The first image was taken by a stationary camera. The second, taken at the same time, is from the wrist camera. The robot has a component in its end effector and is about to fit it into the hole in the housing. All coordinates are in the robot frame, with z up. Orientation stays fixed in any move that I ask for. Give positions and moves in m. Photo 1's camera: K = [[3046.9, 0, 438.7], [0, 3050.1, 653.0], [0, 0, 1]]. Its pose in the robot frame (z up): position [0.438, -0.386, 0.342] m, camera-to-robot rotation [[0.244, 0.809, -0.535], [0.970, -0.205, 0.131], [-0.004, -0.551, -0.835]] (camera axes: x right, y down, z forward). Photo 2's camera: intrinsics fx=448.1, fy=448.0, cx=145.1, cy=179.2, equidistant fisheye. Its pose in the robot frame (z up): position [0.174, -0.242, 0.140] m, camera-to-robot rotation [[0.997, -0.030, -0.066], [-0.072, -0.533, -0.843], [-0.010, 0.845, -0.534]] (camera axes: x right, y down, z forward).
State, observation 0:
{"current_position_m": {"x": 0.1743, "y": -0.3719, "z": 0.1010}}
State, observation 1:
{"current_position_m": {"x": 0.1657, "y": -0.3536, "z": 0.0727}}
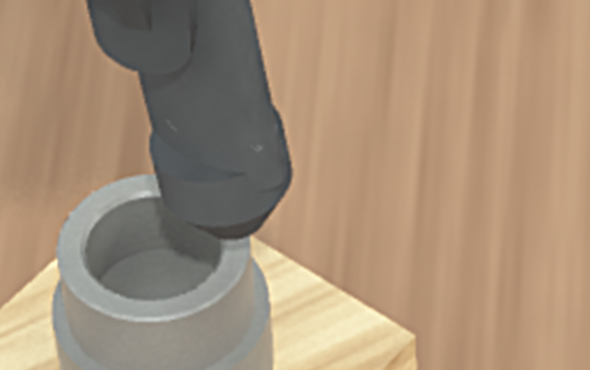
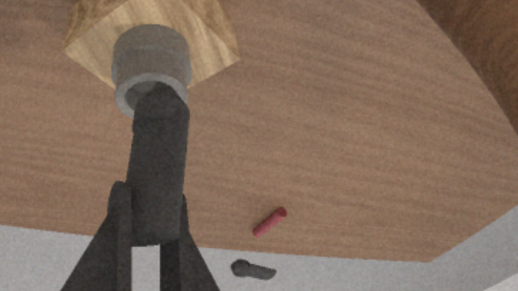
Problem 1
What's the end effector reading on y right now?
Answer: -0.3536 m
